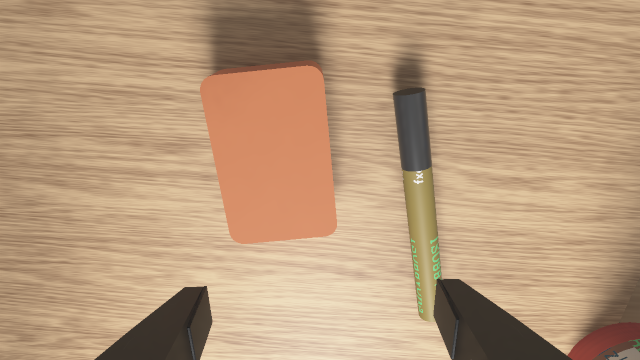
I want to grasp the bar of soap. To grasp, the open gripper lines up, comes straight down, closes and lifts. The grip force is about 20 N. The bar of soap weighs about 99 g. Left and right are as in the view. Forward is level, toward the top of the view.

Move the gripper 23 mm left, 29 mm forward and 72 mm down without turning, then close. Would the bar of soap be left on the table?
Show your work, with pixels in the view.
Open fingertips: (192, 161) and (353, 156)
Their height above the table: 21 mm
Way in: clear.
The fingers overlap it by 5 mm from their tips.
Width at the pads: 56 mm
Once gripped, the pads press on it head-on.
Weight: about 99 g
Center of mass: (275, 154), 0 mm horizontally from the middle of where it's gripped
The pads can hold that.
Answer: No.

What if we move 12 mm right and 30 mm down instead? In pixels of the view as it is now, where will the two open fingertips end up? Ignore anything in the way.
(255, 256) and (442, 251)

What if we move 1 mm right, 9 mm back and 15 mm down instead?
(224, 298) and (424, 292)

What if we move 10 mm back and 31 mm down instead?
(229, 276) and (411, 271)

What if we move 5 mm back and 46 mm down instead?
(234, 248) and (406, 243)

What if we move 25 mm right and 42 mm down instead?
(287, 242) and (463, 237)
